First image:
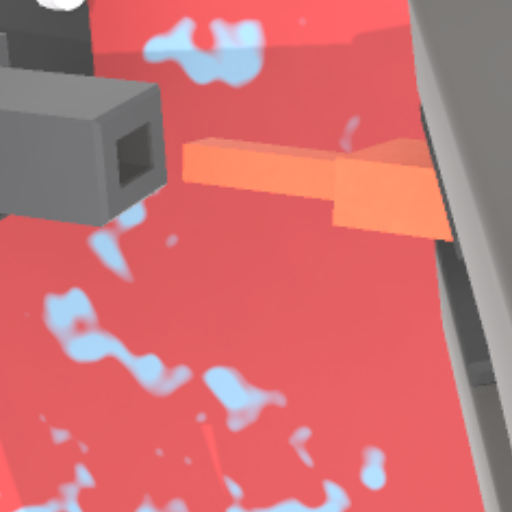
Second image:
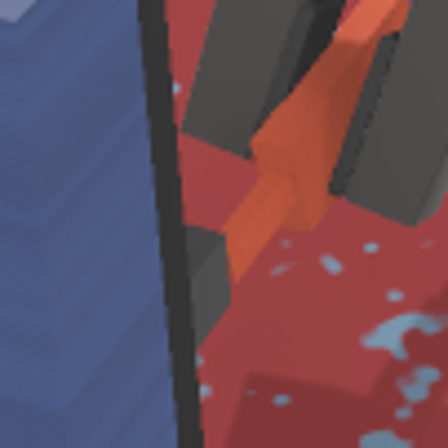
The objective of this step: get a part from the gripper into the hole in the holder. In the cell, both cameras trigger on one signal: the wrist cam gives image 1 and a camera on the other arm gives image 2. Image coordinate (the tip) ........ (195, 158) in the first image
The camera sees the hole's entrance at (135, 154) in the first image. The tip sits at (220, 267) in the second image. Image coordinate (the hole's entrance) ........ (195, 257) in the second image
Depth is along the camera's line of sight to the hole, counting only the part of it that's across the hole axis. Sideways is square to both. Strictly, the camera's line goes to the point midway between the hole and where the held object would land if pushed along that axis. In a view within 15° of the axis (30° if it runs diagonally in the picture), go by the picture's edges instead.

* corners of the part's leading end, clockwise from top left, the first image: (182, 143), (208, 137), (207, 173), (181, 181)
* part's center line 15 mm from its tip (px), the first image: (390, 182)
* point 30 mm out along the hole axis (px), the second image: (327, 84)
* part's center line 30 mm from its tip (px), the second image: (349, 95)
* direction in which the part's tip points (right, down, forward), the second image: [-0.35, 0.44, -0.83]
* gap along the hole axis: 2.9 mm
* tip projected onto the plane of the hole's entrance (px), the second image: (207, 285)
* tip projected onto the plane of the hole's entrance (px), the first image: (159, 154)
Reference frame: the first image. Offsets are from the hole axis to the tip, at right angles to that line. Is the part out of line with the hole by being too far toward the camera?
No
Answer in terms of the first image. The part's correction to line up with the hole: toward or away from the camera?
Toward
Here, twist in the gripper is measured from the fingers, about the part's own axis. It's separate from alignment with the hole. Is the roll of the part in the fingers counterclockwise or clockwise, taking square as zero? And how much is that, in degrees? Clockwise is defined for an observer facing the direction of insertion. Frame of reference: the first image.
clockwise, 22°
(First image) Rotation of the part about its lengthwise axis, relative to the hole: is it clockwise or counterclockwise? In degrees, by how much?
clockwise, 11°
